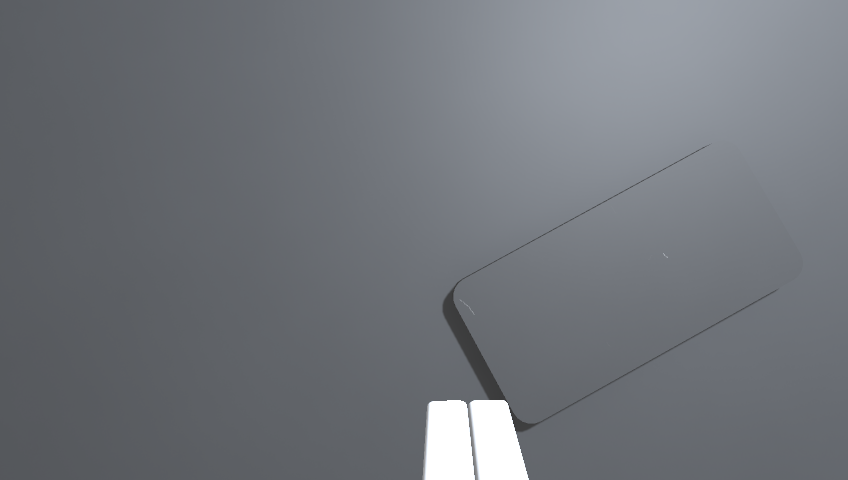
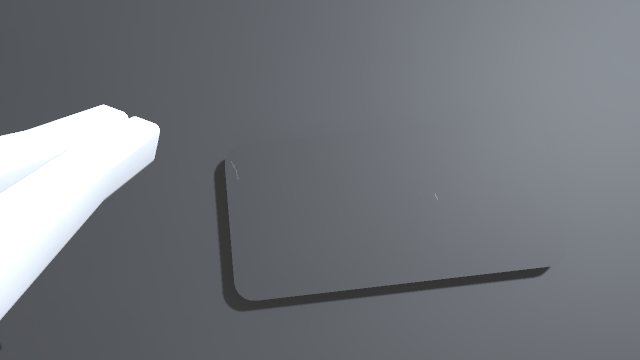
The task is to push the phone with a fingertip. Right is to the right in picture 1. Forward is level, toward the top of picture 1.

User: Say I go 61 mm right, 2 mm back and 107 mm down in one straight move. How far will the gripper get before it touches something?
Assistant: About 111 mm
